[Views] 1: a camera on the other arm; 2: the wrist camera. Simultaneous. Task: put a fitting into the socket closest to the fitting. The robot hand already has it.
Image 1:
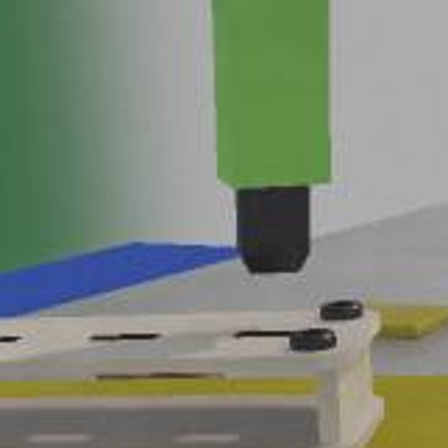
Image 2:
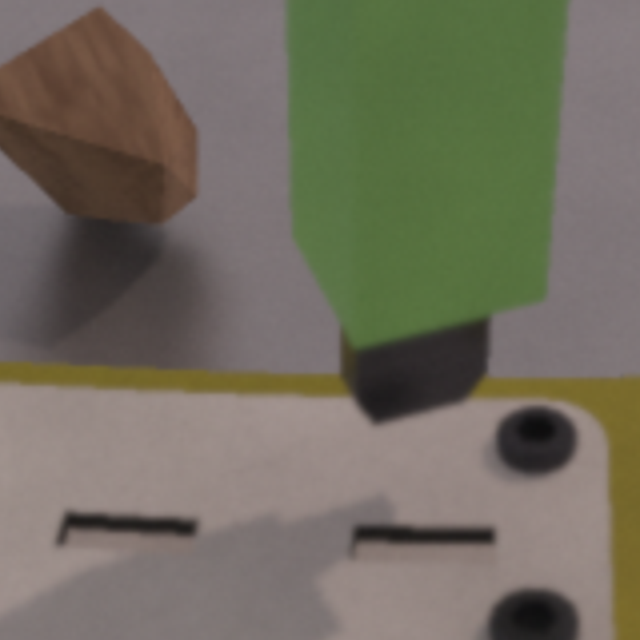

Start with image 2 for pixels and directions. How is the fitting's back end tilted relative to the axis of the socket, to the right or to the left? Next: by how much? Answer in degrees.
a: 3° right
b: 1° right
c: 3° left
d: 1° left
a

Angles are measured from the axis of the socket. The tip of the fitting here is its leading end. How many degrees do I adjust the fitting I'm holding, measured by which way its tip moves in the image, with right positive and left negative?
3°

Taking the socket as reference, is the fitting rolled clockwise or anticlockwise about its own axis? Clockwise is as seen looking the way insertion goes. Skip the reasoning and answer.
anticlockwise

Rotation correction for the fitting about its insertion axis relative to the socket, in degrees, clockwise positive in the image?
+26

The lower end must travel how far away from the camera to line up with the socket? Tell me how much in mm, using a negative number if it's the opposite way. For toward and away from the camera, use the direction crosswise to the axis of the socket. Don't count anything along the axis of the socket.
-7.4

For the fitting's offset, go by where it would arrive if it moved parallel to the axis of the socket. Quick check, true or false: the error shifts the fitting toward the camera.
False

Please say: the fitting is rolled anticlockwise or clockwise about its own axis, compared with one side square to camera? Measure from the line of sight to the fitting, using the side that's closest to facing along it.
anticlockwise

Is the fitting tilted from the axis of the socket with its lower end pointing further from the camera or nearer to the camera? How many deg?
1° further
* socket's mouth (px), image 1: (270,333)
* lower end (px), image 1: (274,271)
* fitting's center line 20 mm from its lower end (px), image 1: (271,132)
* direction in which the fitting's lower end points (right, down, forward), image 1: [0.03, 0.95, 0.32]
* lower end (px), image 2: (414,403)
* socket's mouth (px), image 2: (423,544)
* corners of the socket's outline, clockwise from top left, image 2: (353,524), (496,526), (495,563), (349,561)
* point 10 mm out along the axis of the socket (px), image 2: (416,449)
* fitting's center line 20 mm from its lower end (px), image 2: (418,192)
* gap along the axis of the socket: 7.6 mm
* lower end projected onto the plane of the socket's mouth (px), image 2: (418,475)
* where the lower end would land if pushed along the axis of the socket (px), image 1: (277,323)

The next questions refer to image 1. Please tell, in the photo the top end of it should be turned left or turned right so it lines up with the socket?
left

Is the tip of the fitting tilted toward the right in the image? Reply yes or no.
no
